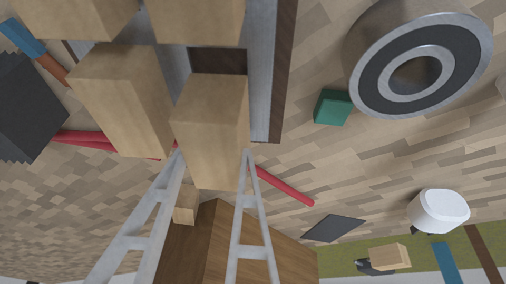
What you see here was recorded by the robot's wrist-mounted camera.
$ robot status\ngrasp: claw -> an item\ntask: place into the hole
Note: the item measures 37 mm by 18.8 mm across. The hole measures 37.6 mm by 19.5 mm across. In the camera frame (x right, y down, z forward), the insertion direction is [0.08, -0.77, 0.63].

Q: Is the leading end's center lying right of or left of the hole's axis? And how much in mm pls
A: 2.6 mm right
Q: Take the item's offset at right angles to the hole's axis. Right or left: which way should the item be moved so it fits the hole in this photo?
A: left
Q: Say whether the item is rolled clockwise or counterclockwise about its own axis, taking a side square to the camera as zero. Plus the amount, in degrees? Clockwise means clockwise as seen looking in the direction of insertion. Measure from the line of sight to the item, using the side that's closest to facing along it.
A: 16° counterclockwise
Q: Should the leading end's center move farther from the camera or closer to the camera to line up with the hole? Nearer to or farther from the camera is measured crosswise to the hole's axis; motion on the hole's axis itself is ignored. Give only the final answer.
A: Closer
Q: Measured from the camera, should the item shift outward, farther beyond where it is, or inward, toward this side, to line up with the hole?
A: Inward
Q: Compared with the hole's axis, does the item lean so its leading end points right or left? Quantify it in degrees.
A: 2° right
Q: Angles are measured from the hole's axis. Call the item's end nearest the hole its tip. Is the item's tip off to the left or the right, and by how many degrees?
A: The right, 2°
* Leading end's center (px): [225, 114]
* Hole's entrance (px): [222, 94]
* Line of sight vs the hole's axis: 41°
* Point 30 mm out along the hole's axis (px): [206, 160]
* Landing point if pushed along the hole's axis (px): [226, 107]
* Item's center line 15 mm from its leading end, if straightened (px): [218, 145]
